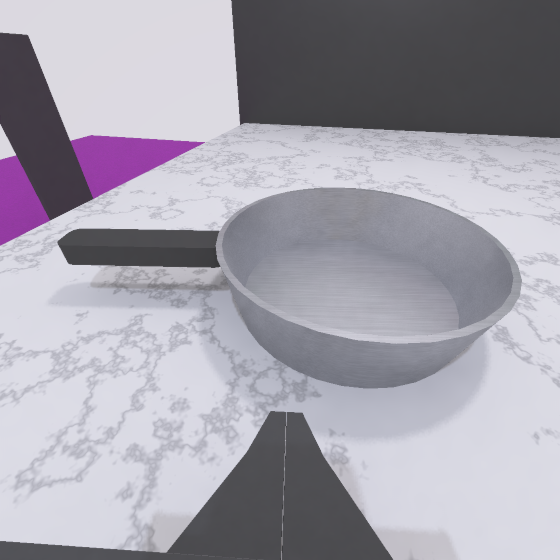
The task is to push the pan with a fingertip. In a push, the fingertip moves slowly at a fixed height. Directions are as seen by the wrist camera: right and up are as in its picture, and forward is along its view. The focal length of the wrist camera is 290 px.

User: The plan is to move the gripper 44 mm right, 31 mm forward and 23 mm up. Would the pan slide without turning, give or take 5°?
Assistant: No
